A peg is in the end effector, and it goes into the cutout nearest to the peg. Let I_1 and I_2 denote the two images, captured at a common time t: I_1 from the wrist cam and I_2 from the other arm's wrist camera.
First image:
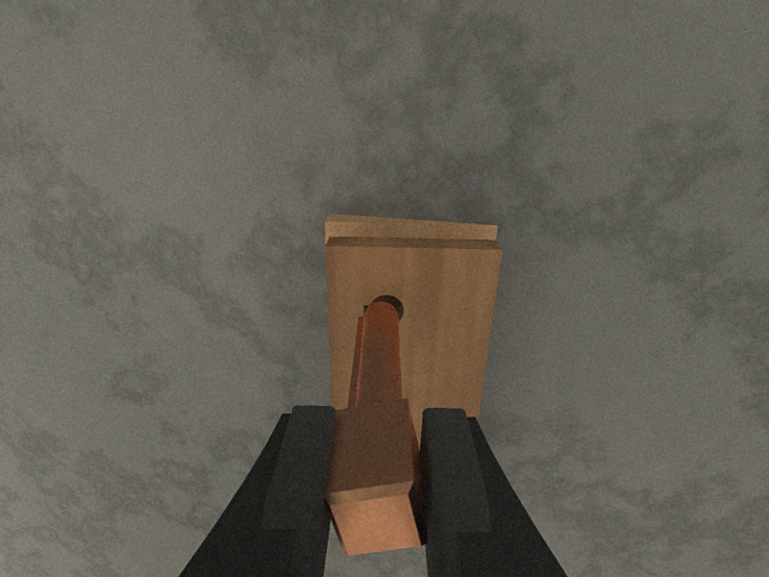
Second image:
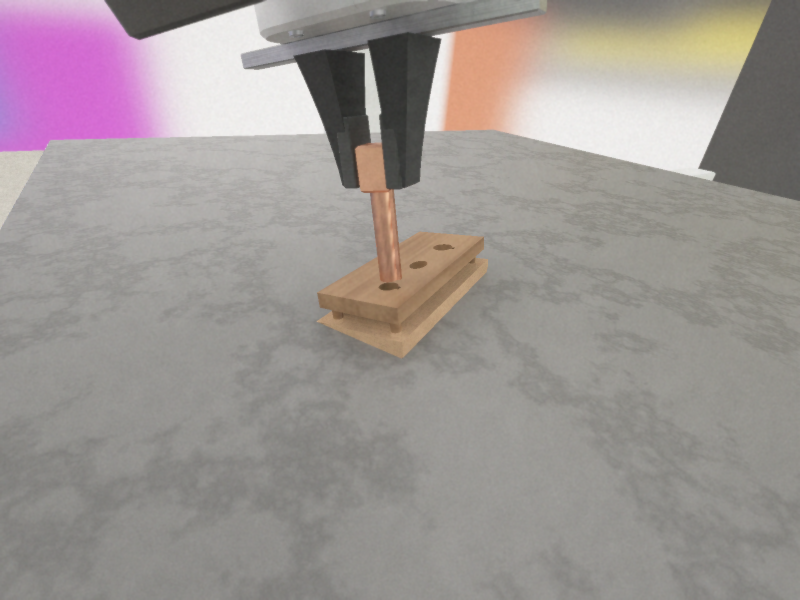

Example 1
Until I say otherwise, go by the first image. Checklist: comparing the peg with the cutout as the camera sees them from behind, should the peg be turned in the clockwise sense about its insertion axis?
Yes
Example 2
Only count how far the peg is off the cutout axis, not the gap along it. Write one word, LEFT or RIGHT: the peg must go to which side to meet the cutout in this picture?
RIGHT
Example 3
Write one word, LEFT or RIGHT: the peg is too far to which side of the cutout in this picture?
LEFT
